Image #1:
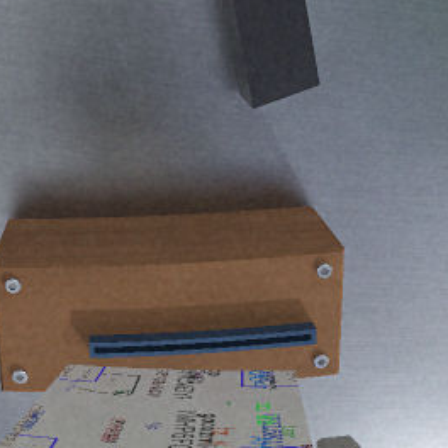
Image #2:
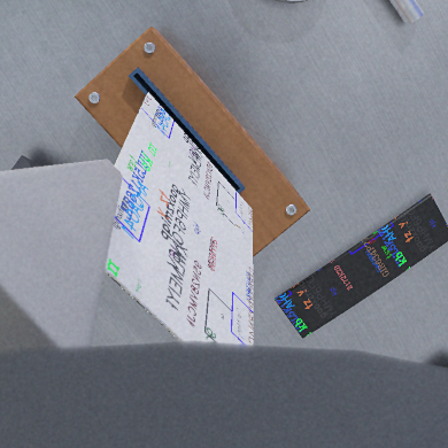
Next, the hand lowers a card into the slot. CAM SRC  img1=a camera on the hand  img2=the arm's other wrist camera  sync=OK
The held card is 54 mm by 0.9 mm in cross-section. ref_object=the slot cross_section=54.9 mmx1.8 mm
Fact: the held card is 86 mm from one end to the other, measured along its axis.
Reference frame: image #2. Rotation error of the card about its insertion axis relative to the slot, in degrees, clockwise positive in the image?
+2.0
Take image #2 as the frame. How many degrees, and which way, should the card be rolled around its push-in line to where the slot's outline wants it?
2.0° counterclockwise.
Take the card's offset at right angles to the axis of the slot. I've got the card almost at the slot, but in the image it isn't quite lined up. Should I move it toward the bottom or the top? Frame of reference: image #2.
top
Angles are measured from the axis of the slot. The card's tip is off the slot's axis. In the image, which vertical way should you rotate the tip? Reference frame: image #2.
Down
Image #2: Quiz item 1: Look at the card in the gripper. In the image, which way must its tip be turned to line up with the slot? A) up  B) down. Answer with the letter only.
B
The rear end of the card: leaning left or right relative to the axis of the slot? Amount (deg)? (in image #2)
4.7° left
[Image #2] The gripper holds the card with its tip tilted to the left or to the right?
The tip is tilted to the right.
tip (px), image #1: [180, 371]
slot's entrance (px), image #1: [204, 345]
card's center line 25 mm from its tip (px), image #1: [171, 400]
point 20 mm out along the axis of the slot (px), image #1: [212, 383]
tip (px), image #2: [201, 153]
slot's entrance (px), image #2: [187, 132]
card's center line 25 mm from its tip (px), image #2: [196, 190]
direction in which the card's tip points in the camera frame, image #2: [0.09, -0.49, 0.87]
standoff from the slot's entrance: 13 mm
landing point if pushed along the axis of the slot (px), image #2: [201, 147]
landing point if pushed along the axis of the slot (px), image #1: [176, 348]
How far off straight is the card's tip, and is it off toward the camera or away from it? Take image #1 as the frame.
14.6°, away from the camera
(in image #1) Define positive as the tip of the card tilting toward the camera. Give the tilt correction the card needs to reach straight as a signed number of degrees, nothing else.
14.6
